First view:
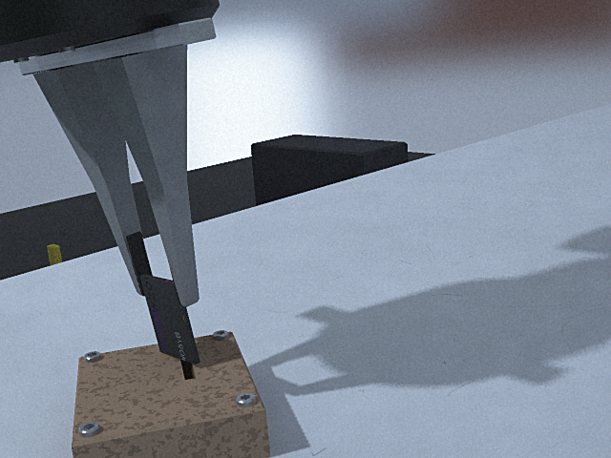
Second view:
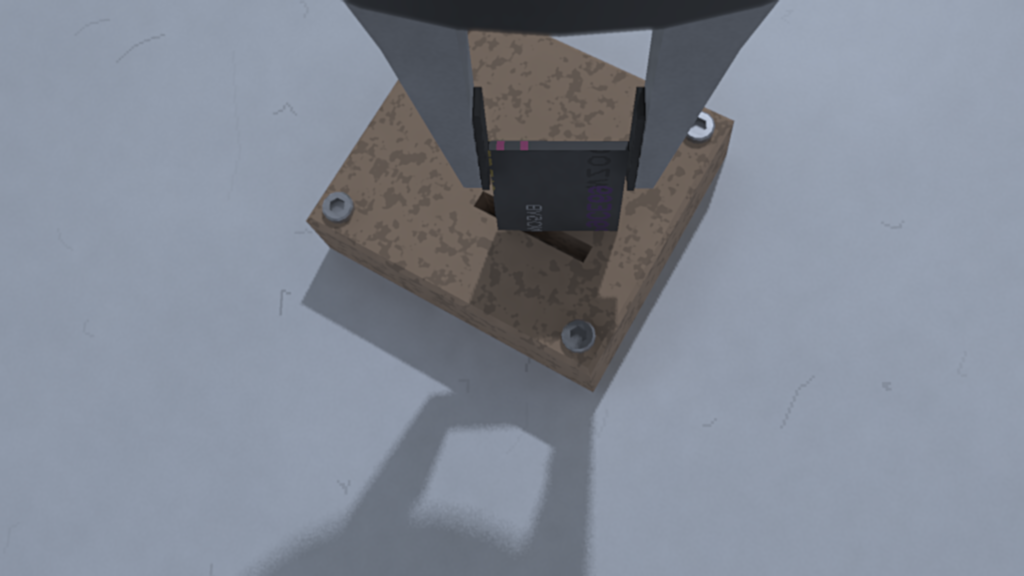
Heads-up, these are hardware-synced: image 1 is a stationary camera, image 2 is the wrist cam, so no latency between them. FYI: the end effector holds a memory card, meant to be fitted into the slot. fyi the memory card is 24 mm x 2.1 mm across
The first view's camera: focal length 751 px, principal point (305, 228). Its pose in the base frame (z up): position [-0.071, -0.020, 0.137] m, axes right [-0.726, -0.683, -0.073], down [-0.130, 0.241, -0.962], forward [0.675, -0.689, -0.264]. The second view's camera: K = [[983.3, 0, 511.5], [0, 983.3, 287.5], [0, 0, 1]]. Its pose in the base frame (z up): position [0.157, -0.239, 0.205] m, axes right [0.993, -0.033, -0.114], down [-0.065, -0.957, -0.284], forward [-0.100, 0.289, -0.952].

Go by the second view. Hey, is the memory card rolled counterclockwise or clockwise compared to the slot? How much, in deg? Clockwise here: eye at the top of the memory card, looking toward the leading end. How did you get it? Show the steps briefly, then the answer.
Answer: Across its leading end, its midline runs from (497, 226) to (617, 226)
Matched to the slot, that would run from (506, 200) to (610, 253)
So it's rolled about 29° counterclockwise
=> 29° counterclockwise

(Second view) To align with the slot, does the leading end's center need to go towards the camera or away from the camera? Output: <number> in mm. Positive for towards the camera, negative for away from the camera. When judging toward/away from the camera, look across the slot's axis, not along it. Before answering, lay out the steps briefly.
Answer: The second view: leading end at (557, 226), slot at (532, 226)
The first view: leading end at (179, 357), slot at (186, 364)
Let g be the gap along the axis, d the offset away from the second view's camera, and s the offset to the right in the second view
s ≈ 4.9 mm
In the second view it looks -1.4 mm out along the axis: 0.36 g + 0.93 d - 0.03 s = -1.4
In the first view it looks 3.0 mm out along the axis: 0.91 g - 0.29 d + 0.29 s = 3.0
Solving: g = 1.2 mm, d = -1.8 mm
=> -1.8

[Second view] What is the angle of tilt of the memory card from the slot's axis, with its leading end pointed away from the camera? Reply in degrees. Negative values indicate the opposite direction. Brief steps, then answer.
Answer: If it were straight, the memory card would be seen about 20° from end-on
It's seen about 25° from end-on
Its top leans 25 - 20 = 5° away from the camera, so its leading end points towards the camera
=> -5

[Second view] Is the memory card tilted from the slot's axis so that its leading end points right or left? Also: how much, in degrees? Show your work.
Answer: Leading end at (557, 226)
30 mm back along its center line: (558, 151)
If it were straight, that would be at (545, 166)
The difference has a component of 16.1 px right
At about 5.84 px/mm, that's 16.1 / 5.84 = 2.8 mm
Its top leans asin(2.8 / 30) = 5° that way, so its leading end points left
=> 5° left
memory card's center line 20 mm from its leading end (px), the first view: (166, 308)
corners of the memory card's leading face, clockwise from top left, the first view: (160, 352), (164, 350), (200, 362), (195, 365)
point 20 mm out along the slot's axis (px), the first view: (180, 314)
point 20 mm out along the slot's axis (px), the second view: (521, 188)
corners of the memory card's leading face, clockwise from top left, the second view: (498, 221), (617, 222), (617, 231), (497, 231)
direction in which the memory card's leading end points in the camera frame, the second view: [0.04, 0.37, 0.93]
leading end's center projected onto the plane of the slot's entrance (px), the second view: (558, 228)
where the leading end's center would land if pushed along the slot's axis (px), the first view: (180, 359)
